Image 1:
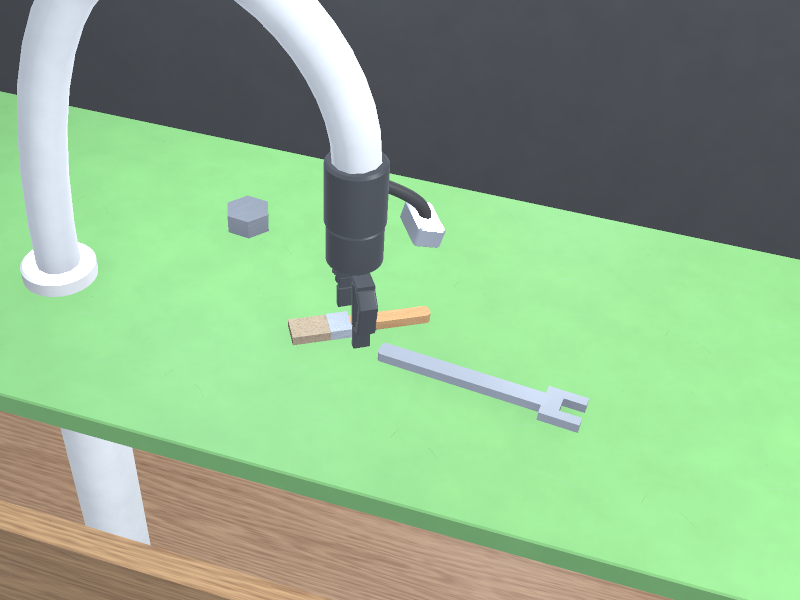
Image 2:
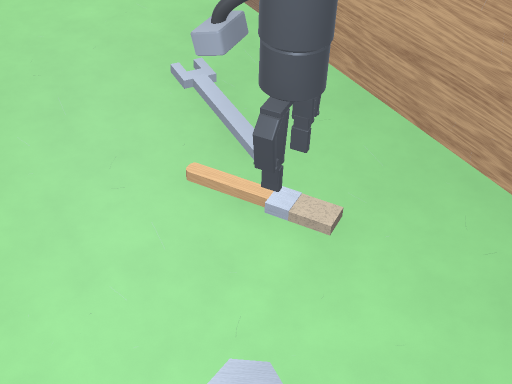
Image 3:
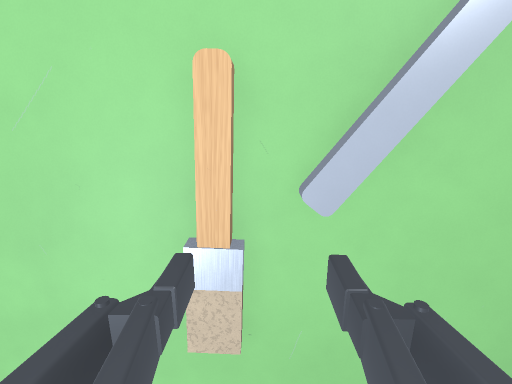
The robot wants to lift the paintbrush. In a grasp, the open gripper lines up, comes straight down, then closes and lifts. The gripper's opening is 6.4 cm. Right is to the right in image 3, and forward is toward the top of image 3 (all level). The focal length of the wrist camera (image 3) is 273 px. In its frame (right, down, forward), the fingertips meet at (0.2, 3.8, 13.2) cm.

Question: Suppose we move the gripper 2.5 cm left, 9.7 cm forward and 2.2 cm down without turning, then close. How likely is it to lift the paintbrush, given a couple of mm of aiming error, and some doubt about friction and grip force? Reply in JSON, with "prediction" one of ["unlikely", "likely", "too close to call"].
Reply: {"prediction": "likely"}

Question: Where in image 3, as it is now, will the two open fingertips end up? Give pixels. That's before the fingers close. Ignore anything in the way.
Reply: (140, 61) and (276, 60)

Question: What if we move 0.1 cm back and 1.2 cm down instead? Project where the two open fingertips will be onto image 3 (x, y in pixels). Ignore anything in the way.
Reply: (199, 259) and (321, 260)

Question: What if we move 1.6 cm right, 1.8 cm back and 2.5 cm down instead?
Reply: (233, 275) and (342, 276)
